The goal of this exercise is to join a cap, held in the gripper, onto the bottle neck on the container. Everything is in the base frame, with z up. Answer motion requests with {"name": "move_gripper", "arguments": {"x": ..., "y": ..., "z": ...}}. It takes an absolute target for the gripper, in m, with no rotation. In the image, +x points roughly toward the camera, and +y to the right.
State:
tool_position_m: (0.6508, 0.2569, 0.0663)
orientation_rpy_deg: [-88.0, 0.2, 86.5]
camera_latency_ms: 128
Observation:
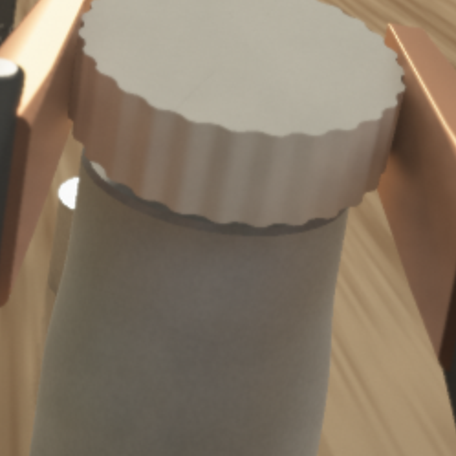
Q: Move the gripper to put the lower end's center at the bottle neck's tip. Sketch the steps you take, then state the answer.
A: Now at (0.6508, 0.2569, 0.0663)
Move by (-0.0036, -0.0002, -0.0075)
x: 0.6508 - 0.0036 = 0.6472
y: 0.2569 - 0.0002 = 0.2567
z: 0.0663 - 0.0075 = 0.0588
So: {"name": "move_gripper", "arguments": {"x": 0.6472, "y": 0.2567, "z": 0.0588}}
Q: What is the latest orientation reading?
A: [-88.0, 0.2, 86.5]
